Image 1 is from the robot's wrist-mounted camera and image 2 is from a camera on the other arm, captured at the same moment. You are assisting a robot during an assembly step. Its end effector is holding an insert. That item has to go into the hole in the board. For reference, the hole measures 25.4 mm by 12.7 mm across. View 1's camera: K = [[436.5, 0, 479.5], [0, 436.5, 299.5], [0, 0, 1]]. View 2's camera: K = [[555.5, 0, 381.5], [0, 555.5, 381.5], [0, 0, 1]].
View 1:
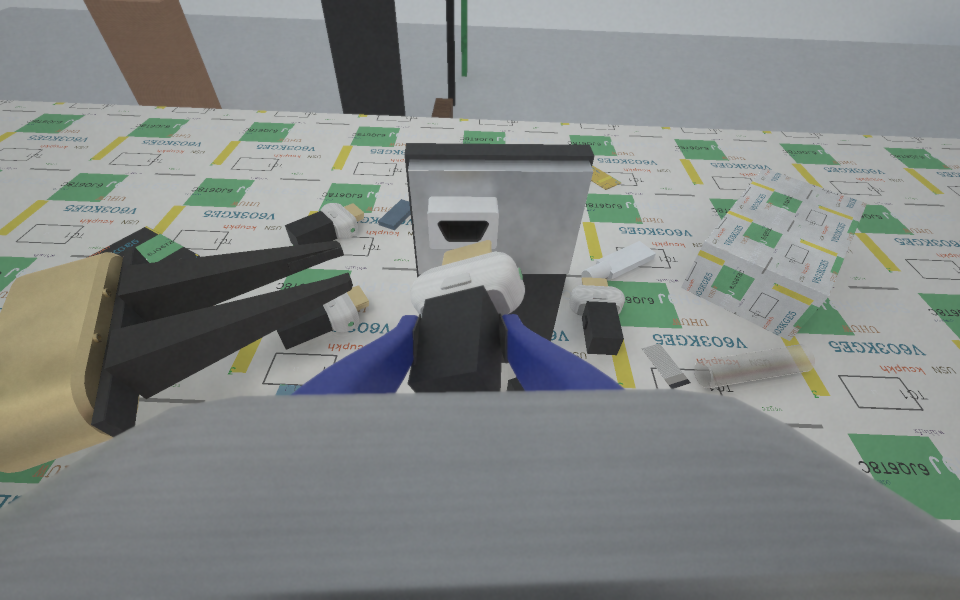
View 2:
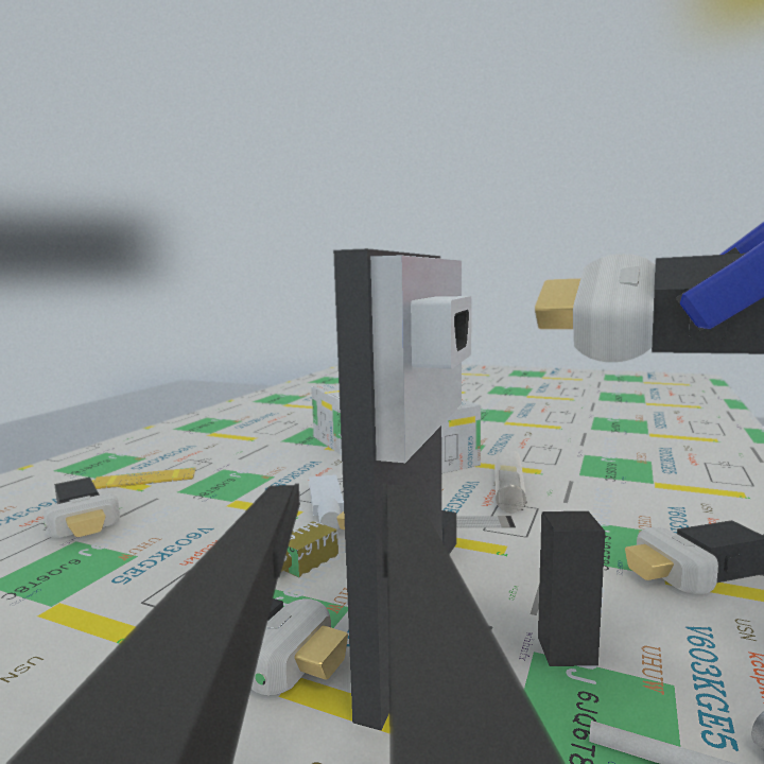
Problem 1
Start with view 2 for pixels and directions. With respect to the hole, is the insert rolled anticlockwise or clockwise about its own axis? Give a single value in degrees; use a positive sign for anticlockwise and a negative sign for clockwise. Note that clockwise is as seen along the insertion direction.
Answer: +23
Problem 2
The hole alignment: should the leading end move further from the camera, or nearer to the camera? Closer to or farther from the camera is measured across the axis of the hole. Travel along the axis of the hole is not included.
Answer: Nearer
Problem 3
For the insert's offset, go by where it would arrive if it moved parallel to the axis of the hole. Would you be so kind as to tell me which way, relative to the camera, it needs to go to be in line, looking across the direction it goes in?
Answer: Toward the camera
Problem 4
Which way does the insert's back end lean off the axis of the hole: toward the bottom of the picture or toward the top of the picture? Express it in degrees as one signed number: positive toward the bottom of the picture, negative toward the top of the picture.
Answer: -1
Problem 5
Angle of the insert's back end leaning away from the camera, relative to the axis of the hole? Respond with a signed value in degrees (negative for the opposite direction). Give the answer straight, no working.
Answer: -6
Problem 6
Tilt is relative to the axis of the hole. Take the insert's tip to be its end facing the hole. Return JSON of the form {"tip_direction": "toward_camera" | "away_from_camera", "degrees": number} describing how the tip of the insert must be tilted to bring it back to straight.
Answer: {"tip_direction": "toward_camera", "degrees": 6}
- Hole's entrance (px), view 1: [463, 231]
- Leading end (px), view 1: [471, 254]
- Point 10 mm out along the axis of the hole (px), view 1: [463, 243]
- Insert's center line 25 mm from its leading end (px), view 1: [467, 290]
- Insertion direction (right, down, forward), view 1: [-0.04, -0.73, 0.69]
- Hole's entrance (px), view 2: [461, 330]
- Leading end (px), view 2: [540, 306]
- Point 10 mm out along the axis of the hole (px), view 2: [488, 330]
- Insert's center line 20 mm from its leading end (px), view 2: [598, 305]
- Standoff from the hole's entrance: 28.8 mm
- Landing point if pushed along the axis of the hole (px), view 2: [463, 307]
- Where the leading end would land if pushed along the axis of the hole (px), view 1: [470, 218]
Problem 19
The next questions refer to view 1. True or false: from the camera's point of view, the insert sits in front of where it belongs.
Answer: True
